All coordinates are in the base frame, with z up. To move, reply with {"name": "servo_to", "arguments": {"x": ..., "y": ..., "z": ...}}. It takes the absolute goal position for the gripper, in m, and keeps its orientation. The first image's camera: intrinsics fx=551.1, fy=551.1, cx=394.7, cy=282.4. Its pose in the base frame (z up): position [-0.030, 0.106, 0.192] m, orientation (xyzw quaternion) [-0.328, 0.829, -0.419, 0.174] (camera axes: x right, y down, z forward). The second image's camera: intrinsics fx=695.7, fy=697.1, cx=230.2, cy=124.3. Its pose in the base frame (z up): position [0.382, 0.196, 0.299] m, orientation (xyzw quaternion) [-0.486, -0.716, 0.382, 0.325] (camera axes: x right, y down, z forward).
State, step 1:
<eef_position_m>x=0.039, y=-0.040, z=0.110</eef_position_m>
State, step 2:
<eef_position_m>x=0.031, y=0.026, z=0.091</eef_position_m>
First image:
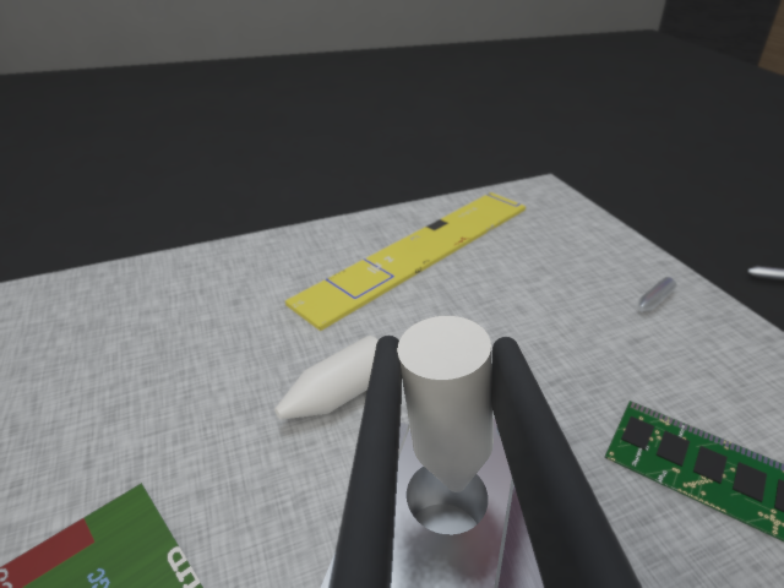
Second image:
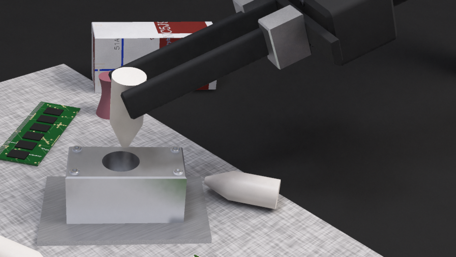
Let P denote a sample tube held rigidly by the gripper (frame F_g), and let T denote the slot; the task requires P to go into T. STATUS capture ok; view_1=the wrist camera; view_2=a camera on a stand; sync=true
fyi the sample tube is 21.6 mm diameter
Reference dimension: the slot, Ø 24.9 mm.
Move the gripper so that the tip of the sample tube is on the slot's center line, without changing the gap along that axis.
{"name": "servo_to", "arguments": {"x": 0.035, "y": 0.025, "z": 0.091}}
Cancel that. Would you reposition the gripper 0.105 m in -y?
{"name": "servo_to", "arguments": {"x": 0.031, "y": -0.079, "z": 0.091}}
